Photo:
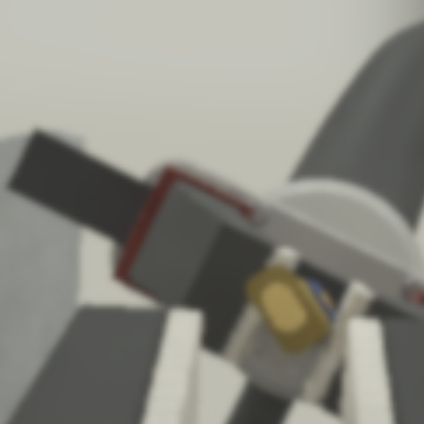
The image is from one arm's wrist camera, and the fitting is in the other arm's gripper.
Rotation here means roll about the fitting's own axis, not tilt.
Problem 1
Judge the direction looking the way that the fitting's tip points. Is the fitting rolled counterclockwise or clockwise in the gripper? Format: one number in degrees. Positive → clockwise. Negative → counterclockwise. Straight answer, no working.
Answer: -31
